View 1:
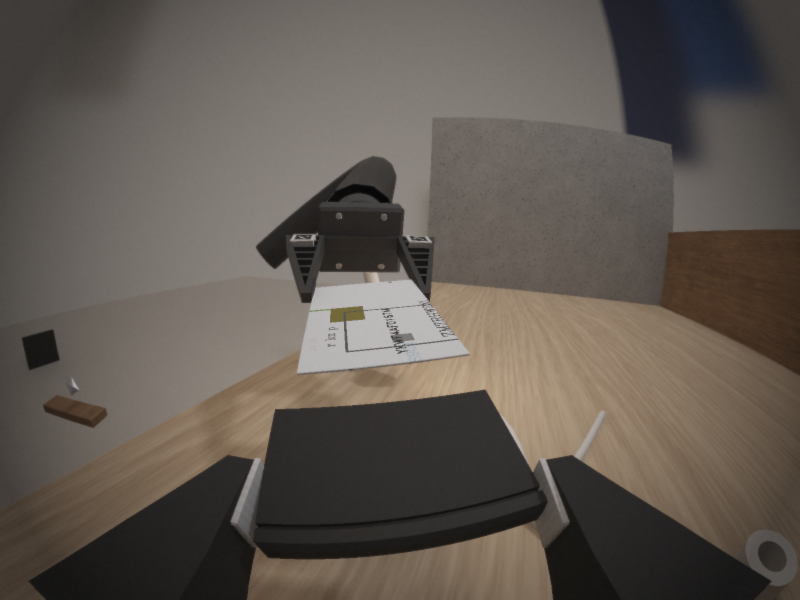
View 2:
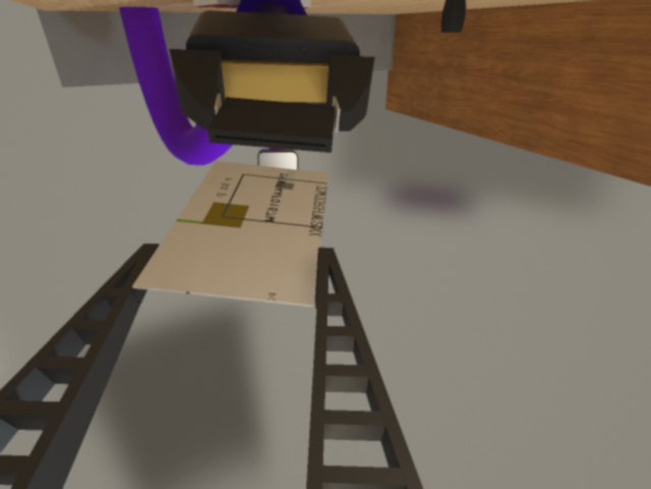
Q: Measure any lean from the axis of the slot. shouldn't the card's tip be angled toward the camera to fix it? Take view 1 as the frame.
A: no

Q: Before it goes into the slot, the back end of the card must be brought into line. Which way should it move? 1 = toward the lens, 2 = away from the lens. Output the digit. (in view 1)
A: 1

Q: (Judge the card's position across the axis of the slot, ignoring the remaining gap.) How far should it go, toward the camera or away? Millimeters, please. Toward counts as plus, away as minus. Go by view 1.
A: -6.7 mm

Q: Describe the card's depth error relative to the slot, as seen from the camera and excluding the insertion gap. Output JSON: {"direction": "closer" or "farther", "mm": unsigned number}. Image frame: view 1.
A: {"direction": "closer", "mm": 6.7}

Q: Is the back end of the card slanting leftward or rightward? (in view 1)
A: It slants leftward.

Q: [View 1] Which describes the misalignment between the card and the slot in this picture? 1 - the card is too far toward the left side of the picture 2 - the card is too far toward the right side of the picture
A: 2

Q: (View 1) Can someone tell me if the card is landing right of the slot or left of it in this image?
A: It's landing right of it.

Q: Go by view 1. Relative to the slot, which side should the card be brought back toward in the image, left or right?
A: Left
